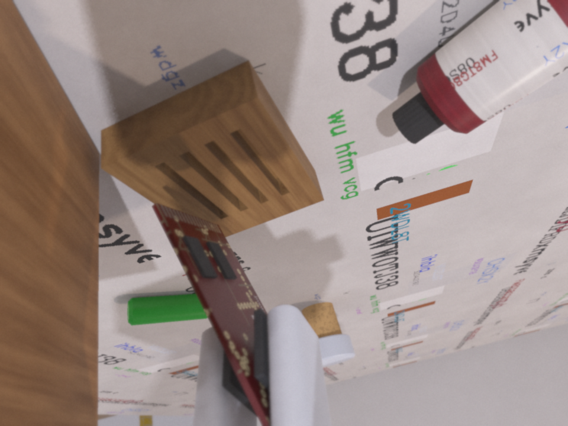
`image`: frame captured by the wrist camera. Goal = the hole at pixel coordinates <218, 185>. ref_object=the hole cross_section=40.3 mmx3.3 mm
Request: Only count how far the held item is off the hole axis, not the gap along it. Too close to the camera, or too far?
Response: Too close.

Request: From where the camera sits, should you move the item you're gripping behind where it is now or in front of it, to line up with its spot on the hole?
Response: Behind

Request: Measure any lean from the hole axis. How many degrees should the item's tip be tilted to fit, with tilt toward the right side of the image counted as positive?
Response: 19°

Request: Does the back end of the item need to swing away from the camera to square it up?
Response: No

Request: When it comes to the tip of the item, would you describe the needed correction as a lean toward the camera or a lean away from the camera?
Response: Away

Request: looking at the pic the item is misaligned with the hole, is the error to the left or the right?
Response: to the left

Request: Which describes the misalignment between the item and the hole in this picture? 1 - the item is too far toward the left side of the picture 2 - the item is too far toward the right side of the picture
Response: 1

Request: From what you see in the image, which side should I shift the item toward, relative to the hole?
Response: The right
